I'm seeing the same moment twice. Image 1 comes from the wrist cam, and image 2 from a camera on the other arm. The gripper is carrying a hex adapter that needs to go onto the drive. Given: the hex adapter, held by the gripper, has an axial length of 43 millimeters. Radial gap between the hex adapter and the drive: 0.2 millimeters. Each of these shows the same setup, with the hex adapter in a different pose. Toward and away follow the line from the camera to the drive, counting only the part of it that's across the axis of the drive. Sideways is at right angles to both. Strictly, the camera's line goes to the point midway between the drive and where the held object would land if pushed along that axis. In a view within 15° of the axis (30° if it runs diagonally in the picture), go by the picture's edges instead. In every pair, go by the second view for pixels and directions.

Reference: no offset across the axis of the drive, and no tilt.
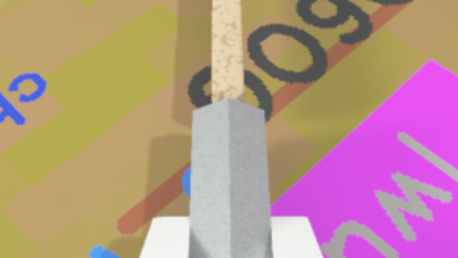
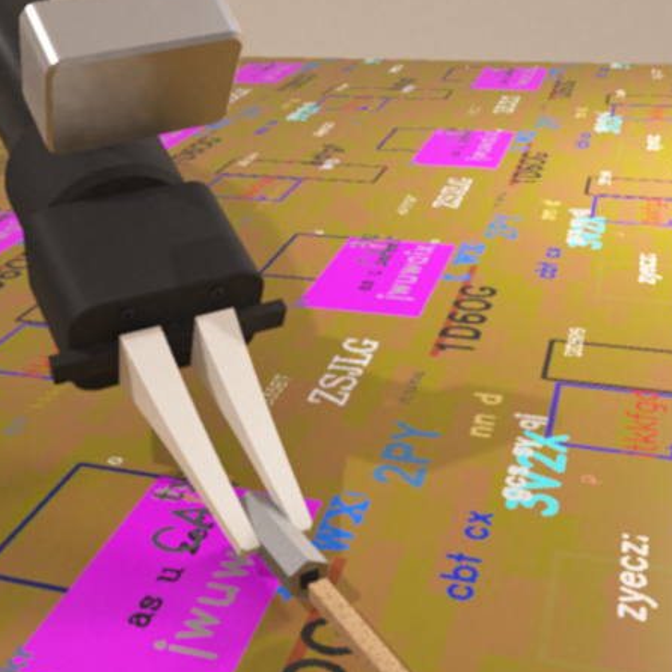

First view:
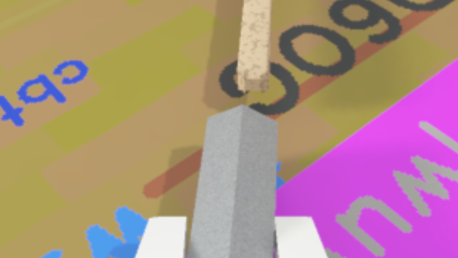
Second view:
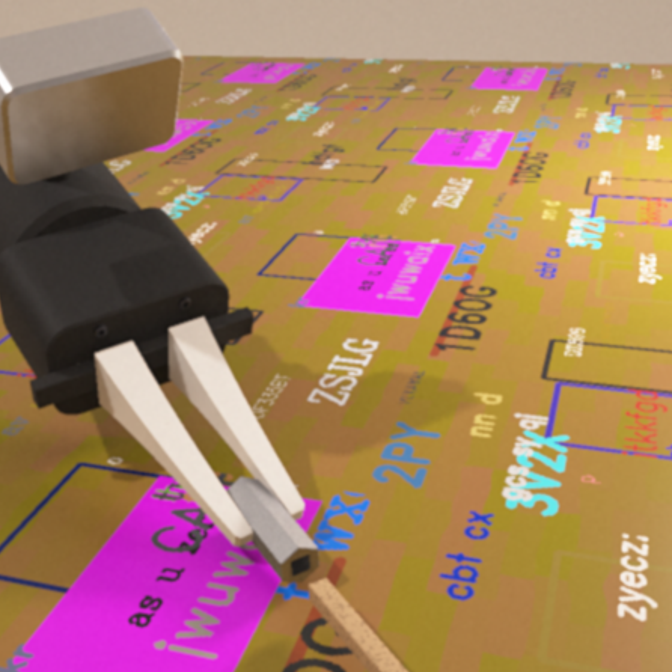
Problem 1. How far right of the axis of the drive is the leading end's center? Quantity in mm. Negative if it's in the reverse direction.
0.7
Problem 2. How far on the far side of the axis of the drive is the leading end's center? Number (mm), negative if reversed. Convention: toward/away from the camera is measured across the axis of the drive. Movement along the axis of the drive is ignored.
1.6
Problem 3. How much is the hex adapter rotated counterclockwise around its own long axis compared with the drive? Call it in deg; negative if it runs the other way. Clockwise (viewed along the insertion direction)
-3
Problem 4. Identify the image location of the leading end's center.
[300, 565]

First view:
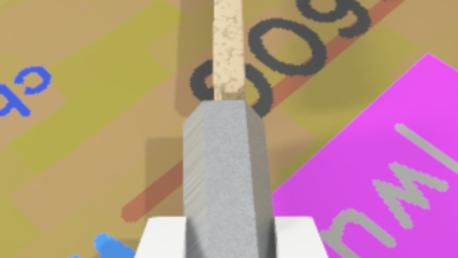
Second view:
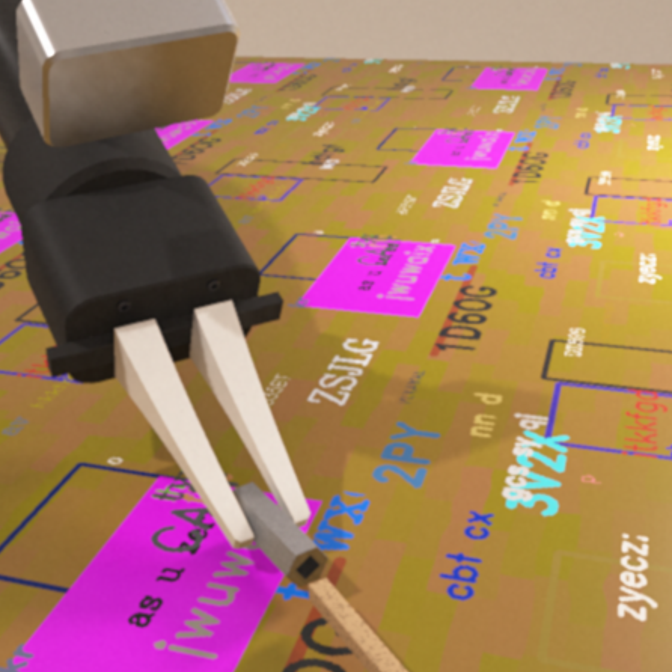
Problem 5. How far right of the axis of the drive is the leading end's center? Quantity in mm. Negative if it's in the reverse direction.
2.0
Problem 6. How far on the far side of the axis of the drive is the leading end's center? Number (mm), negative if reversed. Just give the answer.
-1.0
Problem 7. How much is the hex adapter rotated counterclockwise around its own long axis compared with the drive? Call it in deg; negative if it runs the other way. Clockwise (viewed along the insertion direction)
-31
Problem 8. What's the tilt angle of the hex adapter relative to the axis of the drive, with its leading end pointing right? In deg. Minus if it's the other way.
2
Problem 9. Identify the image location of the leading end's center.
[308, 567]
